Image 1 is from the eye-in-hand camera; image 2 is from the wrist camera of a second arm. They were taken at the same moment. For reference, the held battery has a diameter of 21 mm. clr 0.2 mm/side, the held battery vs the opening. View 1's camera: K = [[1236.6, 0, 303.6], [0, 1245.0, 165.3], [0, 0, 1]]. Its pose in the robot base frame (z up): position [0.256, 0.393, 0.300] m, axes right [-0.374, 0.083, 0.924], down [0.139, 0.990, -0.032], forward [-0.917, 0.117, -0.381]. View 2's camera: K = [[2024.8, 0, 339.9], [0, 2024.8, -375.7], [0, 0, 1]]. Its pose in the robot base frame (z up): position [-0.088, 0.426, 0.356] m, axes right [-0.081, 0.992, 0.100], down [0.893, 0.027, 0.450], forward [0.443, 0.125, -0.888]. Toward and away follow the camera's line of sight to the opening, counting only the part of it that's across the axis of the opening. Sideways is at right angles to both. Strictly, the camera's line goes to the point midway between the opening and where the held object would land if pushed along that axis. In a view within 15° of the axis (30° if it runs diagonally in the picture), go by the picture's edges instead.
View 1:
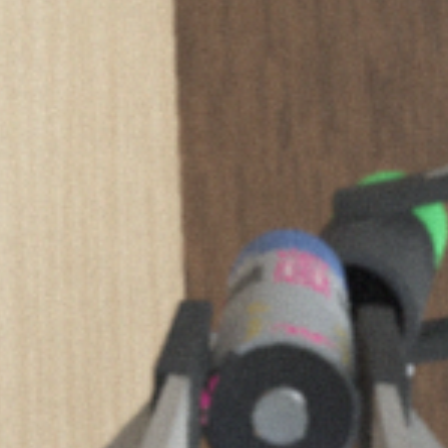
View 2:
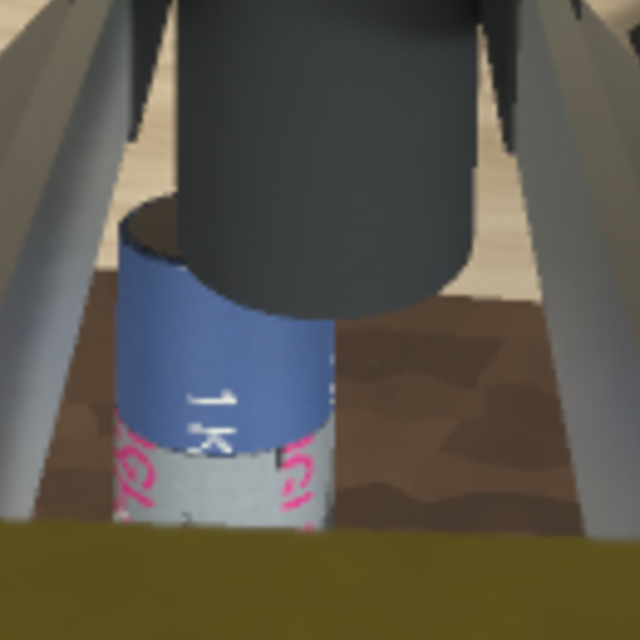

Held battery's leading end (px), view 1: (286, 285)
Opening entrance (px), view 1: (346, 319)
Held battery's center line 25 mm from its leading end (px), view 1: (284, 321)
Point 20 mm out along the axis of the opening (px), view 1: (329, 354)
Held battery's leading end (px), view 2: (227, 223)
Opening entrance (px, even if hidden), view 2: (325, 232)
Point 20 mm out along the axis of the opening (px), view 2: (323, 421)
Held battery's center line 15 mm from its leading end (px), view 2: (226, 374)
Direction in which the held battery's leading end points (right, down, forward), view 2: [0.01, -1.00, -0.08]
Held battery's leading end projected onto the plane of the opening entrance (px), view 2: (227, 179)
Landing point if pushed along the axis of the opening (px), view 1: (291, 278)
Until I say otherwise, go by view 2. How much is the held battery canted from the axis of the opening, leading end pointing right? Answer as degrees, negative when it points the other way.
0.4
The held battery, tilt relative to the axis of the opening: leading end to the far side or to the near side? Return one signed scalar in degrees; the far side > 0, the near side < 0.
10.8
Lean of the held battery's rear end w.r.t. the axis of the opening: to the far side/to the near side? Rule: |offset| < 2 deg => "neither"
Near side
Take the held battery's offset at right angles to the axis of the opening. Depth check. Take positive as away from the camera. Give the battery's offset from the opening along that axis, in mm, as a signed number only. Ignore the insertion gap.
+9.1
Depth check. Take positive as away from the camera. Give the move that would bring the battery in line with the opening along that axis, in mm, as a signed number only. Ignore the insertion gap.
-9.1
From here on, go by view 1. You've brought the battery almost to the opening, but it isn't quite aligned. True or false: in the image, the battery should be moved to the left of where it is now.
False
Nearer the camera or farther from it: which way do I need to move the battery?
Farther from it.
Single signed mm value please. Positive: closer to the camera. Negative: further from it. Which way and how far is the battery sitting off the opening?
1.3
